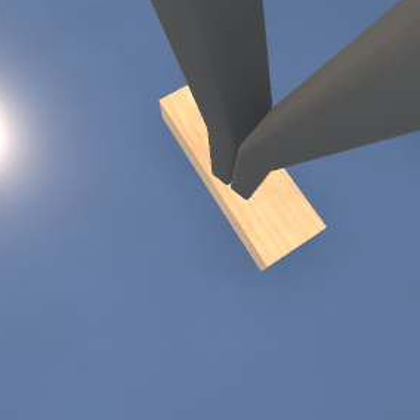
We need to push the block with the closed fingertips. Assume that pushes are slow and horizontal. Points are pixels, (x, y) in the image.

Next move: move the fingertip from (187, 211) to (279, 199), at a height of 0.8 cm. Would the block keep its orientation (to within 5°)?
No.
